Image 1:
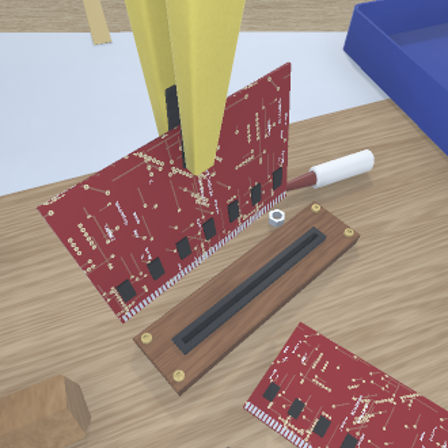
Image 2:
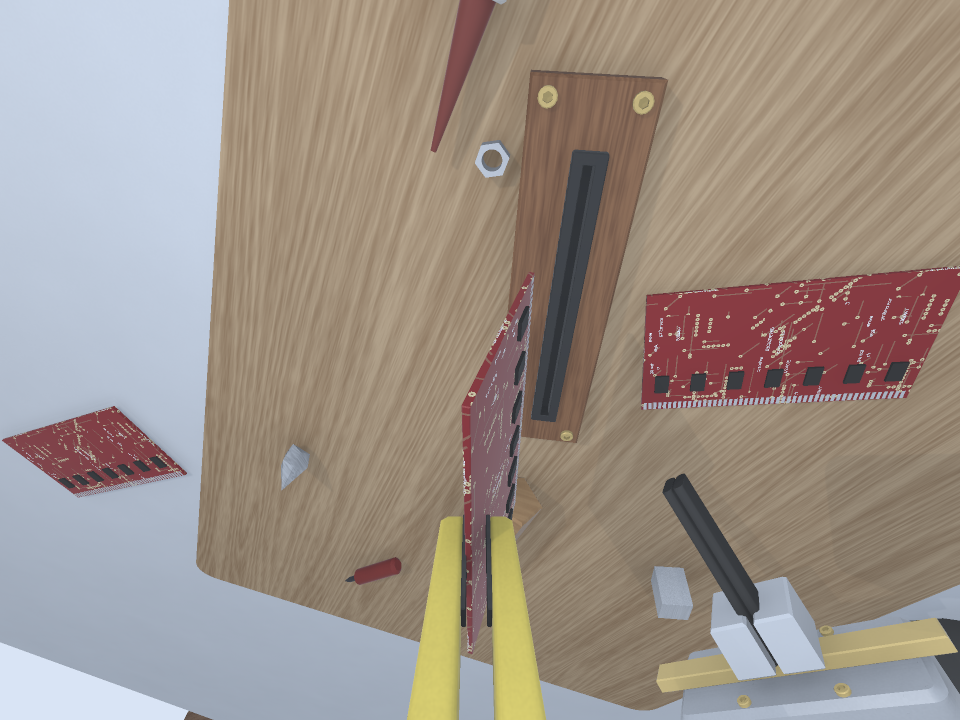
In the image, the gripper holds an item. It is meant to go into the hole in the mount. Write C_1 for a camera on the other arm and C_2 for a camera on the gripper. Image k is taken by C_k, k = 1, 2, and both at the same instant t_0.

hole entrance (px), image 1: (255, 283)
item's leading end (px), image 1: (212, 252)
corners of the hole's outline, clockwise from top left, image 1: (182, 337), (313, 233), (317, 236), (187, 342)
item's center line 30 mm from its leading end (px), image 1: (199, 196)
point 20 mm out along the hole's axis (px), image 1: (259, 261)
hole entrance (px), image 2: (562, 314)
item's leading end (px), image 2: (520, 410)
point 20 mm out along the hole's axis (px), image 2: (564, 344)
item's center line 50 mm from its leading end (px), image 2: (476, 541)
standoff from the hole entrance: 33 mm
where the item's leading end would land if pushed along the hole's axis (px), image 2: (524, 353)
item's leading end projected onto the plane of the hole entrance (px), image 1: (214, 289)

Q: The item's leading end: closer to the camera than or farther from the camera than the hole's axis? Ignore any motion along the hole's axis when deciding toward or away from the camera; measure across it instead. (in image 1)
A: closer

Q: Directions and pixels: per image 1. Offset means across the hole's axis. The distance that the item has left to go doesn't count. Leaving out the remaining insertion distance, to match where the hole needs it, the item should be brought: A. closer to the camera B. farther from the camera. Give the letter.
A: B

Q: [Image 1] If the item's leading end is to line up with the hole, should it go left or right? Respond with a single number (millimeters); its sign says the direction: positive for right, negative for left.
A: 22

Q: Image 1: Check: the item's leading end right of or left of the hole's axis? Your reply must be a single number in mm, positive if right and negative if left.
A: -22

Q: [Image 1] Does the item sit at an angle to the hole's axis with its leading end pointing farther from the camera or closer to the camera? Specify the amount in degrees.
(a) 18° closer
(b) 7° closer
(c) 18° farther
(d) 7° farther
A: b

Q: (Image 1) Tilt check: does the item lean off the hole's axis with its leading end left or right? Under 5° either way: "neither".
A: right

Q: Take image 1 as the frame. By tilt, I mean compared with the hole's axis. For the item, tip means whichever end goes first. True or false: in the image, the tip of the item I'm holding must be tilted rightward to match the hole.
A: False

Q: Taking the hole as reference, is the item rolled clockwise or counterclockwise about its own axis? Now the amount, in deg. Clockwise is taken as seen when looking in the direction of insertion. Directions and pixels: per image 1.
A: counterclockwise, 2°

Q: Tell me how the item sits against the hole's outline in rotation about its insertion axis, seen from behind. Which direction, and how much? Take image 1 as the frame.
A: Counterclockwise, 2 degrees
